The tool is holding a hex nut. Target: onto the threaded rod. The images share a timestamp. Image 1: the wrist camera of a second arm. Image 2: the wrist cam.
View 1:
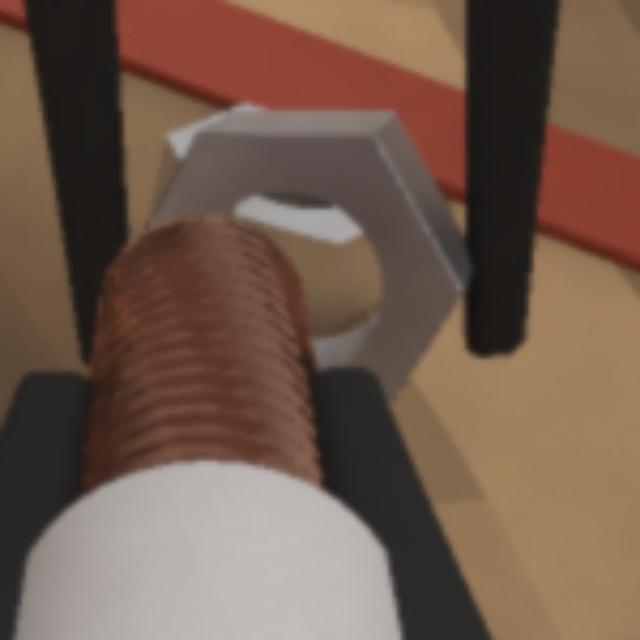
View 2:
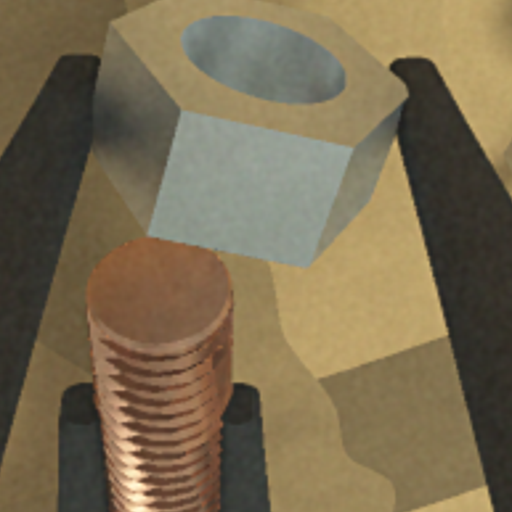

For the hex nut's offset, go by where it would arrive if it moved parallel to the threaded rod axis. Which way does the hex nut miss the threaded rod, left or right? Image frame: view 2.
right
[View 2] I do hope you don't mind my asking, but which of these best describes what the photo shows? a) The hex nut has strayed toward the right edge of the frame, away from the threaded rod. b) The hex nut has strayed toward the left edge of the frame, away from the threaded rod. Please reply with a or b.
a
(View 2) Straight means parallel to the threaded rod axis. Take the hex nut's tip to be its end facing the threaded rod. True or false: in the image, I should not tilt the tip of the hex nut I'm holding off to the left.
True
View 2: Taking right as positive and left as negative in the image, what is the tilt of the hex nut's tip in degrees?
-14°
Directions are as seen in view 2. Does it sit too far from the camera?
Yes.
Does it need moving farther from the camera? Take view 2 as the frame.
No.
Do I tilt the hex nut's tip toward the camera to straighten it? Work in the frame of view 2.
No.
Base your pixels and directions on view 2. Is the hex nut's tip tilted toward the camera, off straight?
Yes.
